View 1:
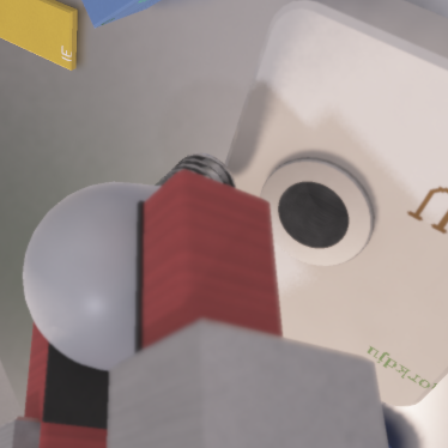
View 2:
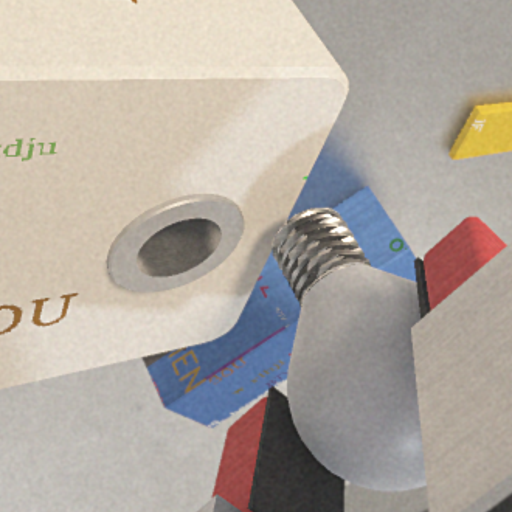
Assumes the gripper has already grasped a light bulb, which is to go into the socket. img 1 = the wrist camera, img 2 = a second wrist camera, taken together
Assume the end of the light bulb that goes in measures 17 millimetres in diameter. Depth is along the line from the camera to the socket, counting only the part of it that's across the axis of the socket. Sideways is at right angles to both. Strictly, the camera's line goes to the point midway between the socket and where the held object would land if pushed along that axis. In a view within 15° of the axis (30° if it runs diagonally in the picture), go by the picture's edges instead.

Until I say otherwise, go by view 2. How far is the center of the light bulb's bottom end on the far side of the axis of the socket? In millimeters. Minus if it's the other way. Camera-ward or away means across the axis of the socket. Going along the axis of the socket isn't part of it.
12.1
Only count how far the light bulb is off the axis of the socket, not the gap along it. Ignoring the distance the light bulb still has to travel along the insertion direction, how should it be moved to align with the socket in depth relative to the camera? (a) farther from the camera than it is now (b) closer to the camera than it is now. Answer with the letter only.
b
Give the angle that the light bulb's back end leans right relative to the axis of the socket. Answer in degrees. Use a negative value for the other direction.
-2
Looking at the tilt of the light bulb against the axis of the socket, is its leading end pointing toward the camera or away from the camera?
away
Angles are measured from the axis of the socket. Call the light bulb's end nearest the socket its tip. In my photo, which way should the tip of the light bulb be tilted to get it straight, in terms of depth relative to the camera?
Toward the camera
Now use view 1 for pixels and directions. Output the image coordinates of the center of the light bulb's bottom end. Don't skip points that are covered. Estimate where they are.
[207, 181]
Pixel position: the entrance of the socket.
[312, 215]
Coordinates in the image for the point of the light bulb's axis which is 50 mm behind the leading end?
[87, 309]
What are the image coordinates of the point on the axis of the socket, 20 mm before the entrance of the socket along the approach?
[274, 258]
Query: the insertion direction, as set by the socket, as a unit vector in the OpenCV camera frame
[0.57, -0.52, 0.63]
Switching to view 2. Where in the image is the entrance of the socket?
[179, 248]
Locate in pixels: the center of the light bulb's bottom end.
[306, 234]
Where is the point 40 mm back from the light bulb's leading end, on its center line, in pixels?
[393, 386]
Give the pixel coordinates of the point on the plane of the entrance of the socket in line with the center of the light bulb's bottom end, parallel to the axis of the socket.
[298, 220]
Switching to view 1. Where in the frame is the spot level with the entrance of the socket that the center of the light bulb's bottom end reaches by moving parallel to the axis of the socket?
[215, 175]
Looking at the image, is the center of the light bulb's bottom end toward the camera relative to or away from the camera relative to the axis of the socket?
away
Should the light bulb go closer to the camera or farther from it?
Closer
